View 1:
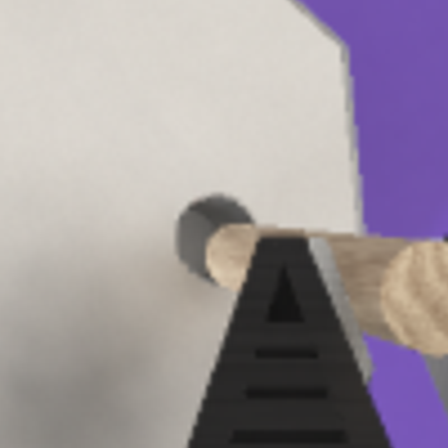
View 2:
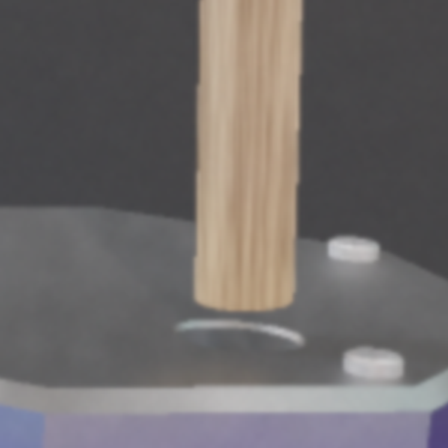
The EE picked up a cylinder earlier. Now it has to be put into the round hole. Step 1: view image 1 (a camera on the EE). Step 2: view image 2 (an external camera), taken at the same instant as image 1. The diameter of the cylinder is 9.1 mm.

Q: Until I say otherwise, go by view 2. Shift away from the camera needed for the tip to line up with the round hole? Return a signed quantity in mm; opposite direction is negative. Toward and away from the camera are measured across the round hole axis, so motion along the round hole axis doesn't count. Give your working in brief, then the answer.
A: View 2: tip at (244, 298), round hole at (237, 335)
View 1: tip at (237, 256), round hole at (218, 238)
Let g be the gap along the axis, d the offset away from view 2's camera, and s the offset to the right in view 2
s ≈ 0.3 mm
In view 2 it looks 3.6 mm out along the axis: 0.98 g + 0.22 d = 3.6
In view 1 it looks 3.0 mm across the axis (down is positive): -0.98 d - 0.19 s = 3.0
Solving: g = 4.4 mm, d = -3.1 mm
=> 3.1
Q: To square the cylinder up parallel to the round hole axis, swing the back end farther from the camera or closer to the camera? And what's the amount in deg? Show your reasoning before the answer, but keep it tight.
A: If it were straight, the cylinder would be seen about 78° from end-on
It's seen about 75° from end-on
Its back end leans 78 - 75 = 3° closer to the camera, so its tip points farther from the camera
=> 3° farther
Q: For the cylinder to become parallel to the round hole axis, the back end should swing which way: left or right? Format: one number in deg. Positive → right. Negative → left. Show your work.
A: Tip at (244, 298)
20 mm back along its center line: (248, 91)
If it were straight, that would be at (265, 89)
The difference has a component of 16.3 px left
At about 10.98 px/mm, that's 16.3 / 10.98 = 1.5 mm
Its back end leans asin(1.5 / 20) = 4° that way, so its tip points right
=> 4
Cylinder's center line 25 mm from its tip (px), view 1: (281, 265)
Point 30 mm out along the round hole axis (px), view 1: (278, 225)
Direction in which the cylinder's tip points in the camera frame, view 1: [-0.04, 0.15, 0.99]
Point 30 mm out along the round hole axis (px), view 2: (268, 25)
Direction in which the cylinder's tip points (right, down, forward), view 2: [0.05, 0.95, 0.29]
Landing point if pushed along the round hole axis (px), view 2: (239, 343)
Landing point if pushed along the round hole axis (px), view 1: (229, 257)
